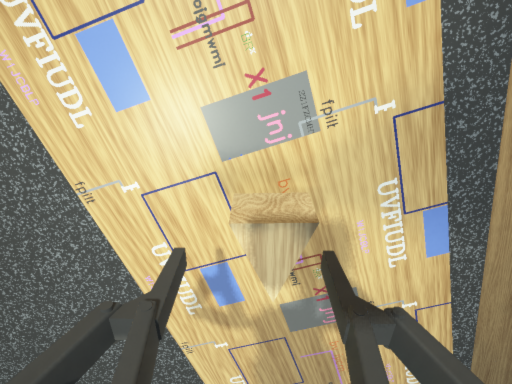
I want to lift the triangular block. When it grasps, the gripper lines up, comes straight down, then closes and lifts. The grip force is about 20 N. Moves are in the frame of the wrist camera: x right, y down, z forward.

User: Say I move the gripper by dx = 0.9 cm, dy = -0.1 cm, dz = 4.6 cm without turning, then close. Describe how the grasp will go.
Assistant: It's held firmly, and lifts cleanly.

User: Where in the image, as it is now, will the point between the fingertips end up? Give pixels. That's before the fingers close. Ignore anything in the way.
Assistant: (267, 240)

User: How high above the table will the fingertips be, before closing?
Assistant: 2.7 cm
